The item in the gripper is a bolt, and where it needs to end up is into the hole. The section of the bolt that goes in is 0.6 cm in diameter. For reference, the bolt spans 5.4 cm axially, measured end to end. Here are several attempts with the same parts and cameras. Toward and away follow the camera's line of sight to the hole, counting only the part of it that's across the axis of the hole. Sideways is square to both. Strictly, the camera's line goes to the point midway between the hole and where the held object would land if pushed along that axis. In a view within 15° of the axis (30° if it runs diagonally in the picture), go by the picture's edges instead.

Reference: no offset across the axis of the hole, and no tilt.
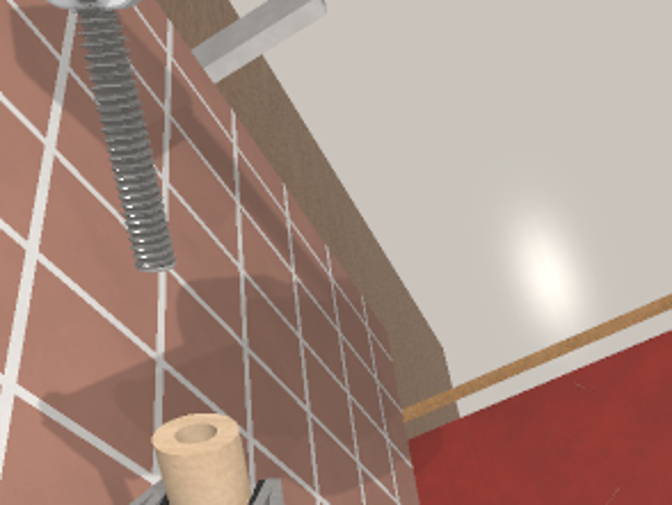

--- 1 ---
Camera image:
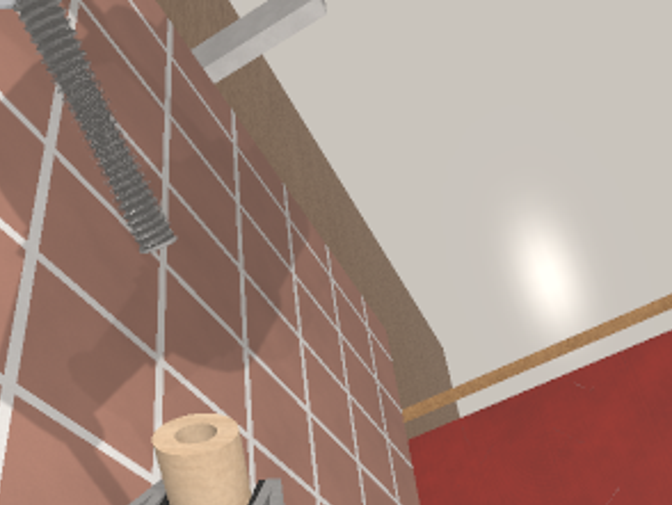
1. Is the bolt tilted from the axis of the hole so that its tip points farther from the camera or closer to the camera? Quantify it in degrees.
7.5° closer
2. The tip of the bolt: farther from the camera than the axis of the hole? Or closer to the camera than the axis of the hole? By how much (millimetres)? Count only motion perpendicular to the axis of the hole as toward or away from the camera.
1.9 mm farther

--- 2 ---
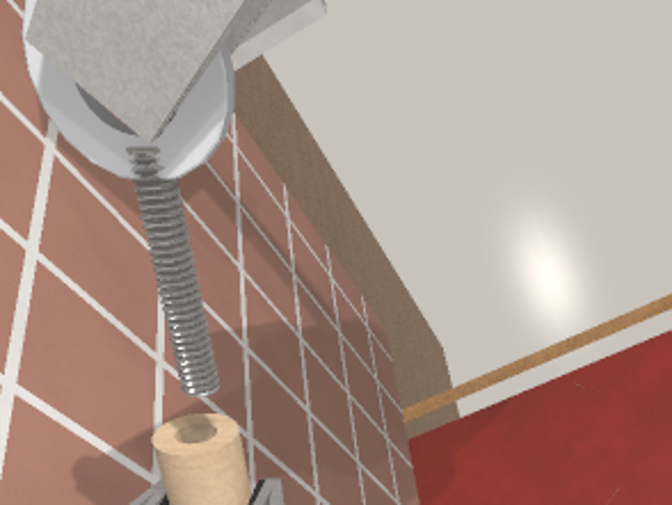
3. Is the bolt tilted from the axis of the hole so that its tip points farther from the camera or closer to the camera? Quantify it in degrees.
0.0°
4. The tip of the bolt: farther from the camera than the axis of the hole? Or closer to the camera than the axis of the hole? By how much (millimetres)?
5.0 mm closer
